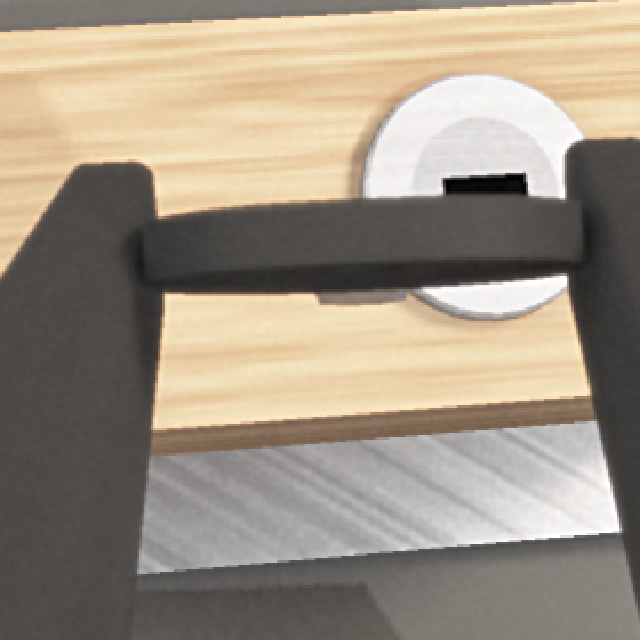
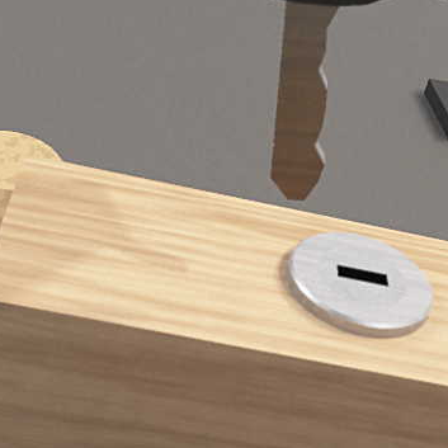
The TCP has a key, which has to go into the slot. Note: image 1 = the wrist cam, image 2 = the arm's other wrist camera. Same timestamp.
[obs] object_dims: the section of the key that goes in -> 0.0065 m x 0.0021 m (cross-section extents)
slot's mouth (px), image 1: (486, 191)
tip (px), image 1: (364, 290)
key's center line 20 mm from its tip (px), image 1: (363, 272)
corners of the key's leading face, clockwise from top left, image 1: (350, 277), (377, 275), (379, 304), (352, 306)
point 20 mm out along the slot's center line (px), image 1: (545, 142)
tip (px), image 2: (296, 195)
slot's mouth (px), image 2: (362, 275)
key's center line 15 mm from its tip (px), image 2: (307, 87)
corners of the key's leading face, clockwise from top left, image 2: (288, 189), (304, 190), (304, 201), (287, 199)
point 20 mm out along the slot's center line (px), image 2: (407, 154)
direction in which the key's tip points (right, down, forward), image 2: [-0.07, 0.81, 0.58]
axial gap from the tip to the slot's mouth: 16.3 mm
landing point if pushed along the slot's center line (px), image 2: (263, 299)
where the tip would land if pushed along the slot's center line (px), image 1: (332, 318)

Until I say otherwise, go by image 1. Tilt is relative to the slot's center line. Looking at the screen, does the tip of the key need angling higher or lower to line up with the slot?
Lower

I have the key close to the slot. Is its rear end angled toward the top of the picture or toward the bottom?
Bottom

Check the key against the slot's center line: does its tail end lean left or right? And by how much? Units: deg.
10° left

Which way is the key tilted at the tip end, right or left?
Right

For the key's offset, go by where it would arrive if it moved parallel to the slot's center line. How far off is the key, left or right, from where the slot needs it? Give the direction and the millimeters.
13.1 mm left

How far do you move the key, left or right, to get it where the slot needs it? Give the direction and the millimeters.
13.1 mm right

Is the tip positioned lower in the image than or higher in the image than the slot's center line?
lower

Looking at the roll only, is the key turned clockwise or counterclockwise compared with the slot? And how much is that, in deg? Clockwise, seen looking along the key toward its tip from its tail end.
2° clockwise

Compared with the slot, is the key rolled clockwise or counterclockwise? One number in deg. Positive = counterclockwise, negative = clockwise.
-2

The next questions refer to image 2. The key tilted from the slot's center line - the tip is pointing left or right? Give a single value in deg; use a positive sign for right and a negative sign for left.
9

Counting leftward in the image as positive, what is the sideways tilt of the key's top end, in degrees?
9°

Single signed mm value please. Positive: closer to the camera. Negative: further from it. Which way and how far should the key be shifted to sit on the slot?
-12.3

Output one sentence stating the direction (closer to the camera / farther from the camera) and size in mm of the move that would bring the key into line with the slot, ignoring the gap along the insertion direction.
Move it 12.3 mm farther from the camera.
